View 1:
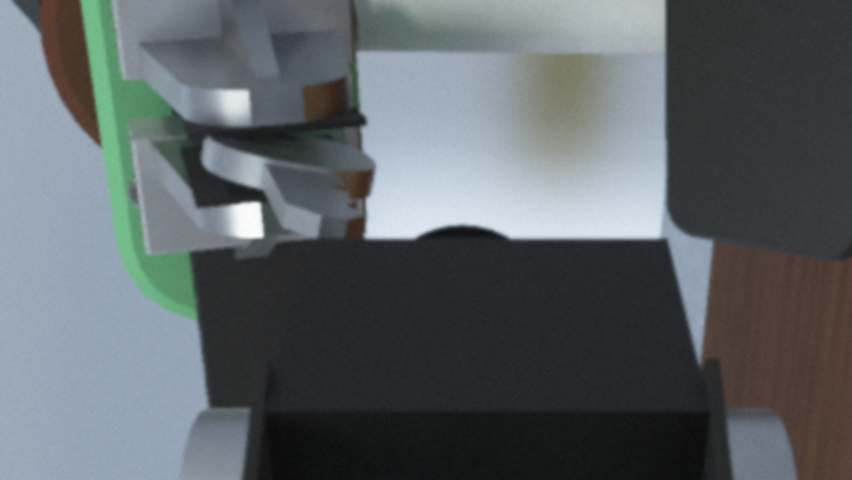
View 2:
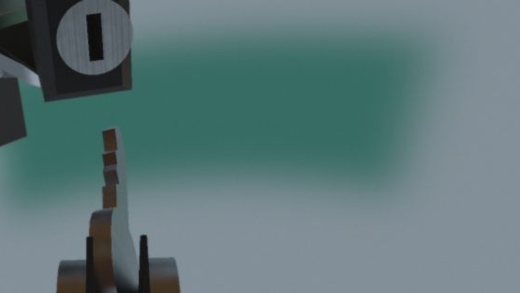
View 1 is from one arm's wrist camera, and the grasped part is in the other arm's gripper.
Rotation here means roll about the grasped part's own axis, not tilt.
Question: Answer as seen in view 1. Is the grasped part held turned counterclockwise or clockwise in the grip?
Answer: clockwise

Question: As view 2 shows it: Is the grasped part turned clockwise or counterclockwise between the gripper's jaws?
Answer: counterclockwise
